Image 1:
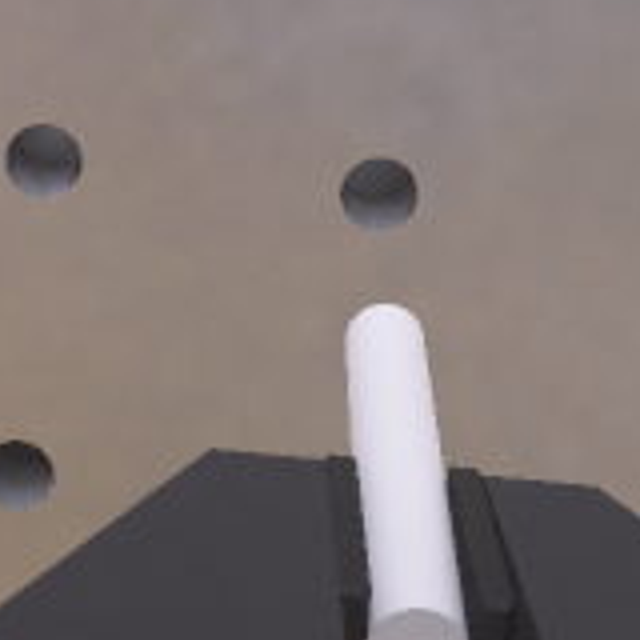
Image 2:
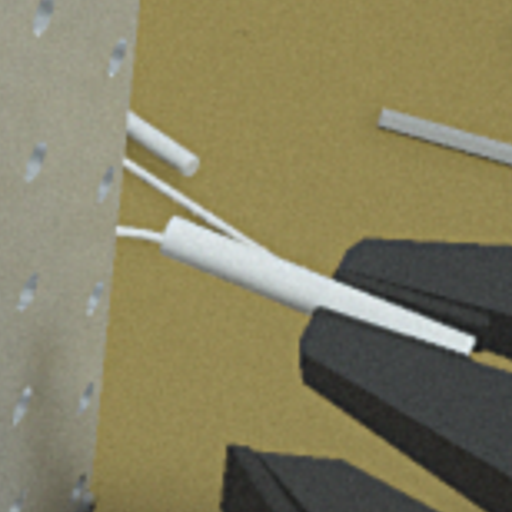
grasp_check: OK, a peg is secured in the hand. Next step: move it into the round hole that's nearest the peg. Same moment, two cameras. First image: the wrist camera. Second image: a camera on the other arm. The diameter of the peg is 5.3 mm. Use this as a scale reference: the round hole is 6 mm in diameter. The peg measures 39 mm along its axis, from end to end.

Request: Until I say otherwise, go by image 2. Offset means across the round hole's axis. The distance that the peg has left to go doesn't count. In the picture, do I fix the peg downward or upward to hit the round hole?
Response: Fix it upward in the picture.
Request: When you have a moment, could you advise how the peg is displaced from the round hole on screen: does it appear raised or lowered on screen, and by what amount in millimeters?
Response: Lowered, 2.4 mm
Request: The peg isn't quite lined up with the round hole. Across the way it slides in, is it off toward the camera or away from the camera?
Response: away
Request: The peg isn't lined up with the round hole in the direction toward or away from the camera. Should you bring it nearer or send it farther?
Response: Nearer
